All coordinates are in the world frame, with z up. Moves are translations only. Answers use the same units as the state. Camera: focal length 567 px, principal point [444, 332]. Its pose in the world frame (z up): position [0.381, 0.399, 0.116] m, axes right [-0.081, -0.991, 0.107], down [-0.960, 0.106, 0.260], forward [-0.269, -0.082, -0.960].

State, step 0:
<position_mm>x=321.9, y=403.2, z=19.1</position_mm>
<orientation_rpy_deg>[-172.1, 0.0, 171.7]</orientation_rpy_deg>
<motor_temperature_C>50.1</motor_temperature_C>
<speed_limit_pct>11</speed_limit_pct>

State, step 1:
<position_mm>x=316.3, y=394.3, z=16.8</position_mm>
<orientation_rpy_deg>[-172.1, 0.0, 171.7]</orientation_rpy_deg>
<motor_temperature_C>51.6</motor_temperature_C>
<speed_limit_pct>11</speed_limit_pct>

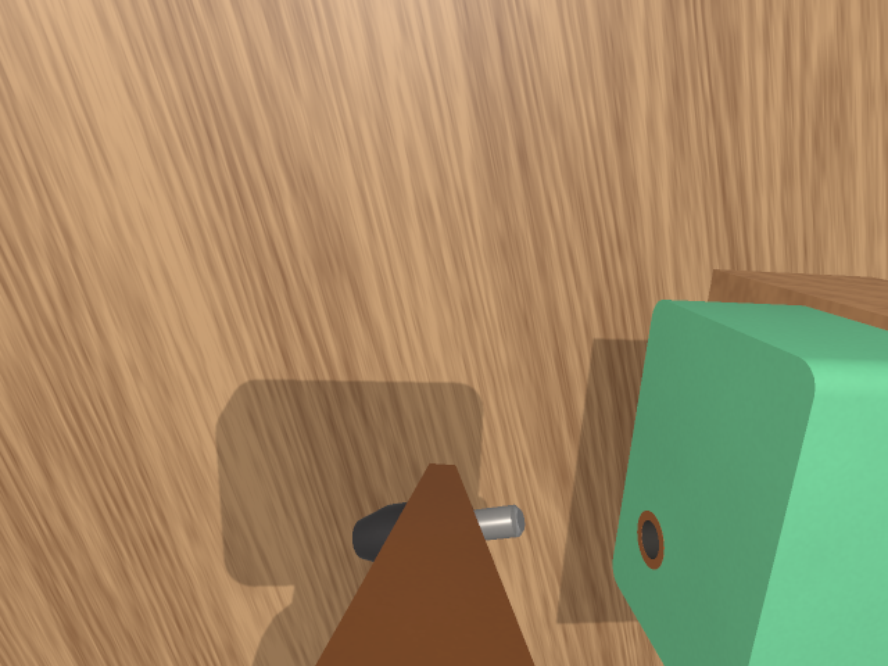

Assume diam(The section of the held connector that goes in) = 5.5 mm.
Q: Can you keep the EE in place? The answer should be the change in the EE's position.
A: x=0.0, y=0.0, z=0.0
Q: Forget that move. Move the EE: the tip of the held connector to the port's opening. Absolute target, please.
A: x=313.5, y=373.5, z=23.1
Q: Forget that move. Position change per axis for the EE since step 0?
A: x=-5.6, y=-8.9, z=-2.3
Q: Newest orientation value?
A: [-172.1, 0.0, 171.7]
